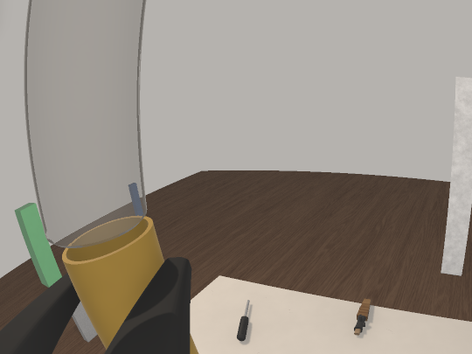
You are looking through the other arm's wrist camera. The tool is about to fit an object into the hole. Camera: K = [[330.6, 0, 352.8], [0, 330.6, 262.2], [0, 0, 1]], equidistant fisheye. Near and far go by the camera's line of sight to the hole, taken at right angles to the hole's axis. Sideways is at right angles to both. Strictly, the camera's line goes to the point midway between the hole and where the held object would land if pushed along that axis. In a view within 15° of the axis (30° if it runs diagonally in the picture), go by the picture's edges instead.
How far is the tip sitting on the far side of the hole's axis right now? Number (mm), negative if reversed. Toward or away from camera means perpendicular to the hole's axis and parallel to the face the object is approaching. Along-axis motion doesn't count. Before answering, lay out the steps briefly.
Tip at (96, 223), hole at (106, 237)
Gap along the axis ≈ 8.1 mm
Pushed straight in, it lands at (108, 258)
Its miss has a component of 20.3 px to the near side
Scale that way ≈ 1.4 px/mm
Offset = 20.3 / 1.4 = 14.5 mm
=> -14.5

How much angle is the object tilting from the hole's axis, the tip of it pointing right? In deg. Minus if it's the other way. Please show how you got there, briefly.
Tip at (96, 223)
30 mm back along its center line: (82, 72)
If it were straight, that would be at (66, 77)
The difference has a component of 16.5 px right
At about 5.13 px/mm, that's 16.5 / 5.13 = 3.2 mm
Its rear end leans asin(3.2 / 30) = 6° that way, so its tip points left
=> -6
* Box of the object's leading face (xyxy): [52, 205, 142, 248]
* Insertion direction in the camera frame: [0.02, 0.86, 0.51]
